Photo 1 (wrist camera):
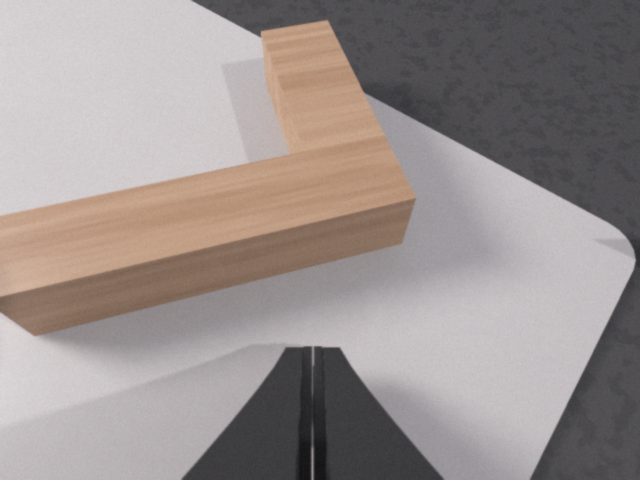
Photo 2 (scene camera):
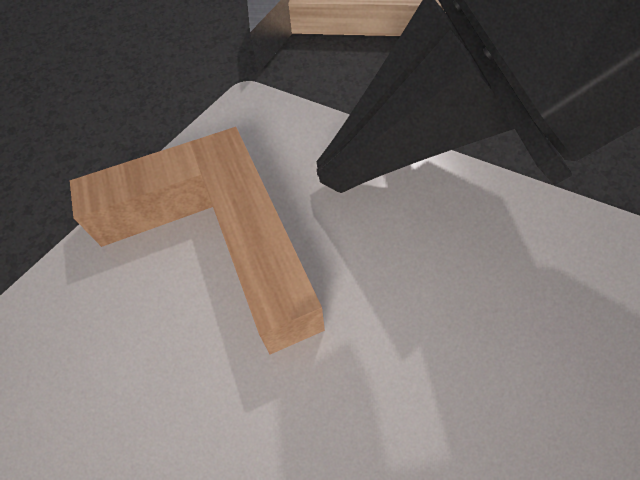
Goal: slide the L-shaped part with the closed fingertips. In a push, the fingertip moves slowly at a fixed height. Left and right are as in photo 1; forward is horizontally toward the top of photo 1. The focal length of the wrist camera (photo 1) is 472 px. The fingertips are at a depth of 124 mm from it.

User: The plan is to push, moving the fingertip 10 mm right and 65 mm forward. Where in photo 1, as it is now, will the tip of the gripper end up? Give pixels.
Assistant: (343, 178)

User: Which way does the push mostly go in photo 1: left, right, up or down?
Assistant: up

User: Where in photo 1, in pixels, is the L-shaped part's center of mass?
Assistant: (255, 183)

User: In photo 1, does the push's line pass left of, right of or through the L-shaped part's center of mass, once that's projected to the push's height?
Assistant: Right of it

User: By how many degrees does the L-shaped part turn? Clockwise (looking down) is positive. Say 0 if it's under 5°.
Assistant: -23

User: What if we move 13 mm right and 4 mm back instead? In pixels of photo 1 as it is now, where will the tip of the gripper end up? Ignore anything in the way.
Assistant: (363, 386)

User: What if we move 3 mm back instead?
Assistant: (312, 385)

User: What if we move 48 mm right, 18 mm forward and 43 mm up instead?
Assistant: (544, 228)

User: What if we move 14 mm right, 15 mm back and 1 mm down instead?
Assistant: (369, 435)
